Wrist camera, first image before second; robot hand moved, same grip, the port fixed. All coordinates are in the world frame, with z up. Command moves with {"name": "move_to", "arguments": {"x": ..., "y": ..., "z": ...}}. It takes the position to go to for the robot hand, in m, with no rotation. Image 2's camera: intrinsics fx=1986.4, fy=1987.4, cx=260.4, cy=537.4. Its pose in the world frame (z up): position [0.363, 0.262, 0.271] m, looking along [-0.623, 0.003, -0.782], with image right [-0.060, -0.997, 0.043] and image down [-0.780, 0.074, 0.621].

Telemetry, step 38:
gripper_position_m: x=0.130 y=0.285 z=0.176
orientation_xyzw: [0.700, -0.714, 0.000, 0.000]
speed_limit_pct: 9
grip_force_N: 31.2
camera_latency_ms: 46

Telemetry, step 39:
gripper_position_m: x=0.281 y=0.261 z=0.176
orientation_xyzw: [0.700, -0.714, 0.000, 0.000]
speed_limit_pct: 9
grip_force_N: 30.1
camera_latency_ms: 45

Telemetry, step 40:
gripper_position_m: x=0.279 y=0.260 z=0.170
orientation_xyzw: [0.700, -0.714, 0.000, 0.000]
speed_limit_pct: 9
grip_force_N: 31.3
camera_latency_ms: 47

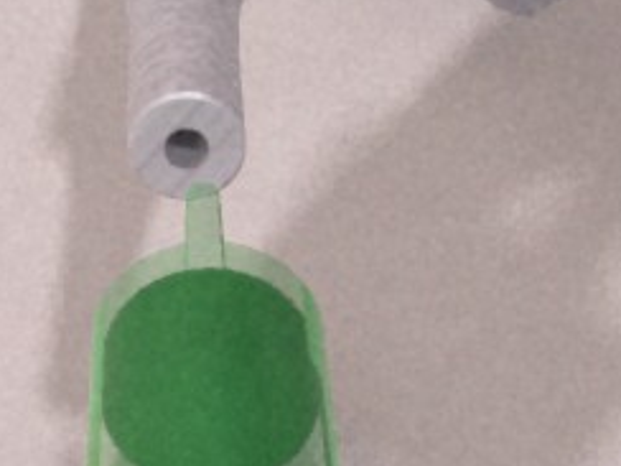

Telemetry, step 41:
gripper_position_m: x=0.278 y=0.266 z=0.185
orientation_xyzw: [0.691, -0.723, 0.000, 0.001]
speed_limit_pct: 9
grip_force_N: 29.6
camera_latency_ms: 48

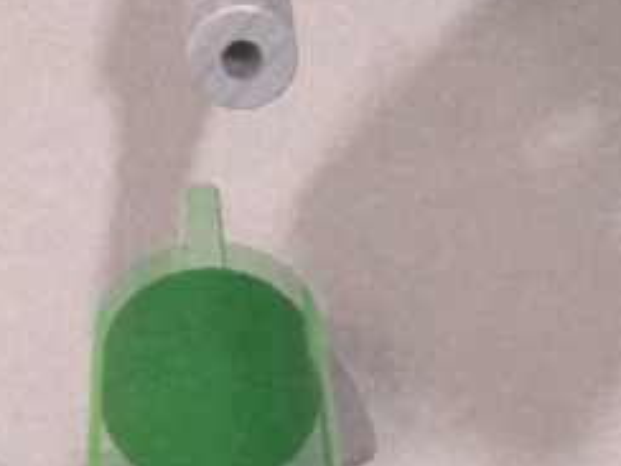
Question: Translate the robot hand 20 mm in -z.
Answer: {"name": "move_to", "arguments": {"x": 0.278, "y": 0.266, "z": 0.165}}

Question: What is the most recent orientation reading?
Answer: [0.691, -0.723, 0.000, 0.001]
